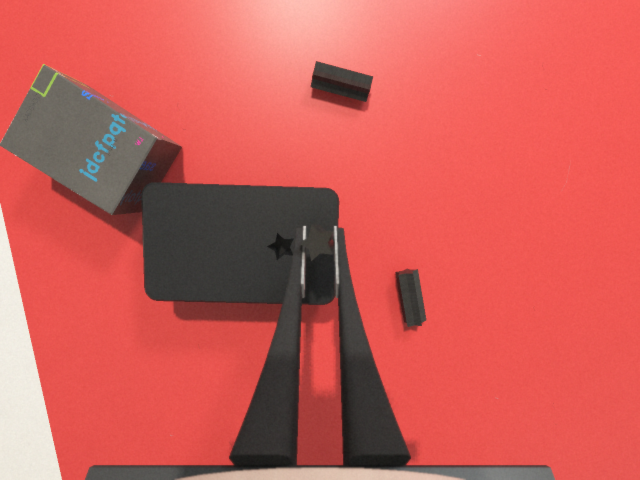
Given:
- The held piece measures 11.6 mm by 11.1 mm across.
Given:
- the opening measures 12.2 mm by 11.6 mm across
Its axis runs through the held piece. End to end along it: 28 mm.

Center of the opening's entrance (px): (281, 246)
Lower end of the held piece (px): (323, 238)
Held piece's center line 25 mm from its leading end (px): (317, 242)
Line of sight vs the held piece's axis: 5 degrees
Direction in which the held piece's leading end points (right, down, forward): [0.09, -0.05, 0.99]

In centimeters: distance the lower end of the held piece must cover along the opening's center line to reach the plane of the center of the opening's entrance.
Unclear from nearly end-on: probably 0.40 to 2.10 cm. A side view would settle it.
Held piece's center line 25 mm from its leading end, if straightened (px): (326, 248)
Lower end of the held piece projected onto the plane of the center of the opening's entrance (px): (323, 235)

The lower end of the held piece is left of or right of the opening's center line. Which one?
Right

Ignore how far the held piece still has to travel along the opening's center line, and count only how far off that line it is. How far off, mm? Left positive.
-17.8 mm

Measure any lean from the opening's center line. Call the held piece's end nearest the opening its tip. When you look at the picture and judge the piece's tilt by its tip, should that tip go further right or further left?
The tip should go further left.

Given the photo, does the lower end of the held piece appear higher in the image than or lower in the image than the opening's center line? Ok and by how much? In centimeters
Higher, 0.49 cm

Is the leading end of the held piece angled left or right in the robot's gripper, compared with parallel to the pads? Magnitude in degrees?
Right, 5 degrees

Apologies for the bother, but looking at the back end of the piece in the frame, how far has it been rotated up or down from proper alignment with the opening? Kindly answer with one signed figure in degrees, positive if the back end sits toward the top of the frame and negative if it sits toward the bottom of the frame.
+4°
